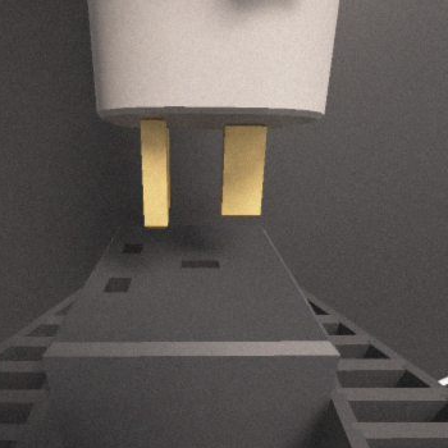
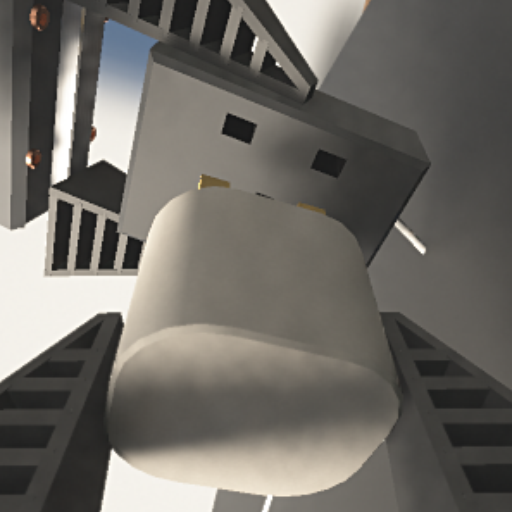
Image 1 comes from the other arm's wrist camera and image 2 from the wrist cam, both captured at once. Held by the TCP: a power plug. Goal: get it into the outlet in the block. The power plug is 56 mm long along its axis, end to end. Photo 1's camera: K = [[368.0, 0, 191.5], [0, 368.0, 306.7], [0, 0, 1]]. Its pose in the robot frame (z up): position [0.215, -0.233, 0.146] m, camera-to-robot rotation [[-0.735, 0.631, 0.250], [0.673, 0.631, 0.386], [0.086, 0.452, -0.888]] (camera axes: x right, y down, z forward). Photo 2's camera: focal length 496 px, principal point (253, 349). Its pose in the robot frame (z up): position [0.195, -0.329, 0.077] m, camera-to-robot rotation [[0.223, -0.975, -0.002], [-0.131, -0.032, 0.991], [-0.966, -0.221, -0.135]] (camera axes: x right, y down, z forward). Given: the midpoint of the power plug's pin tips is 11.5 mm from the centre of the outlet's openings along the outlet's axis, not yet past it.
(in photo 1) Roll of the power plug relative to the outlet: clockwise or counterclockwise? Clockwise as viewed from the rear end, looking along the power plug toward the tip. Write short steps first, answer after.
Across its tip, its midline runs from (150, 215) to (257, 216)
Matched to the outlet, that would run from (150, 215) to (258, 216)
So it's rolled about 2° counterclockwise
Final answer: Counterclockwise
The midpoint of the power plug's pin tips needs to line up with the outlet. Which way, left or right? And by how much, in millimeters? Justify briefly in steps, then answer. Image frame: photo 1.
Tip at (204, 215), outlet at (167, 264)
Gap along the axis ≈ 11.5 mm
Pushed straight in, it lands at (203, 266)
Its miss has a component of 36.2 px right
Scale that way ≈ 4.36 px/mm
Offset = 36.2 / 4.36 = 8.3 mm
Final answer: 8.3 mm left
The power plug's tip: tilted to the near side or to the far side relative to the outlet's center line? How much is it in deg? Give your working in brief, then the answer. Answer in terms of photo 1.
Tip at (204, 215)
30 mm back along its center line: (207, 47)
If it were straight, that would be at (206, 44)
The difference has a component of 2.5 px to the far side
At about 0.89 px/mm, that's 2.5 / 0.89 = 2.8 mm
Its rear end leans asin(2.8 / 30) = 5° that way, so its tip points to the near side
Final answer: 5° to the near side
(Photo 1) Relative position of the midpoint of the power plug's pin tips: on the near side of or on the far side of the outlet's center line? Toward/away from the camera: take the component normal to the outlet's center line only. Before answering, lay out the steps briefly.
Photo 1: tip at (204, 215), outlet at (167, 264)
Photo 2: tip at (249, 235), outlet at (269, 184)
Let g be the gap along the axis, d the offset away from photo 1's camera, and s the offset to the right in photo 1
s ≈ 8.3 mm
In photo 1 it looks 10.0 mm out along the axis: 0.93 g + 0.37 d - 0.02 s = 10.0
In photo 2 it looks -3.2 mm across the axis (right is positive): 0.97 d - 0.22 s = -3.2
Solving: g = 11.5 mm, d = -1.4 mm
Final answer: Near side
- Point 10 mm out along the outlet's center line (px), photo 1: (165, 221)
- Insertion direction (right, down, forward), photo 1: [0.00, 0.88, 0.48]
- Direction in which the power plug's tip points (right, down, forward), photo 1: [-0.01, 0.92, 0.39]
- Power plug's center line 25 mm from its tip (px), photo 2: (249, 302)
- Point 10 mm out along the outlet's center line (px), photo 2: (267, 202)
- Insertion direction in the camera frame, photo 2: [0.08, -0.67, 0.74]
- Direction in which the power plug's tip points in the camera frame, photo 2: [-0.01, -0.70, 0.71]
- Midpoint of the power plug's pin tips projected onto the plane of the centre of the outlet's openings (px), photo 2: (253, 211)
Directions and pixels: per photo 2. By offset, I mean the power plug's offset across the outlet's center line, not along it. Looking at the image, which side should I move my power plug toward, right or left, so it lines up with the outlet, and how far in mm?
Right, 3.0 mm
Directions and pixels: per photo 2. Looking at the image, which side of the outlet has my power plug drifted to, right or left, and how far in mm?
Left, 3.0 mm
